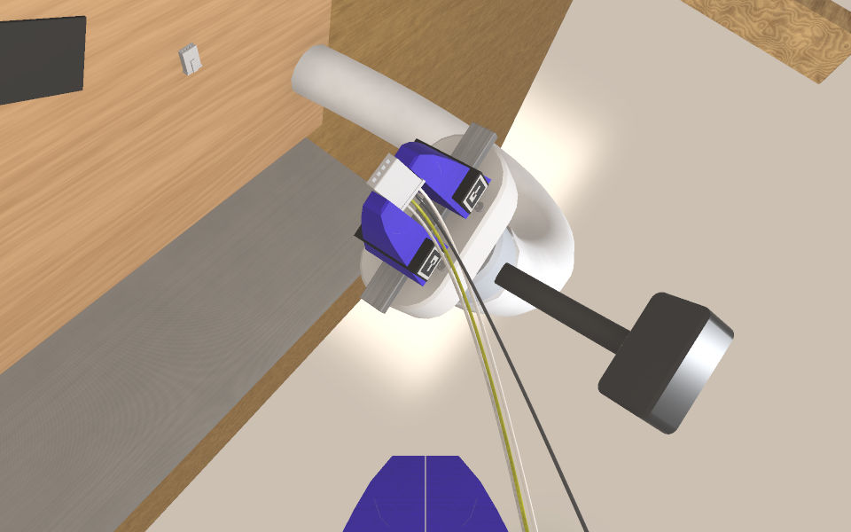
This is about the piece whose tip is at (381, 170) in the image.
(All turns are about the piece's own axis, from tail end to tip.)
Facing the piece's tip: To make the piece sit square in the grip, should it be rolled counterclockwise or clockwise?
counterclockwise
